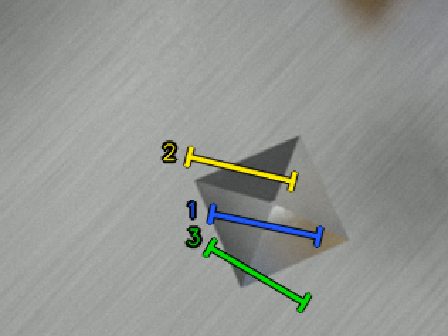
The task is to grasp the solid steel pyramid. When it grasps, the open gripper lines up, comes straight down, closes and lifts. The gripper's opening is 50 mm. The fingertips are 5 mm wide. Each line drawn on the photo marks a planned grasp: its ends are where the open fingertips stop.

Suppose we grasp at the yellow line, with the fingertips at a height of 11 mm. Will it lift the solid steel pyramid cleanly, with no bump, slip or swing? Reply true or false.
false
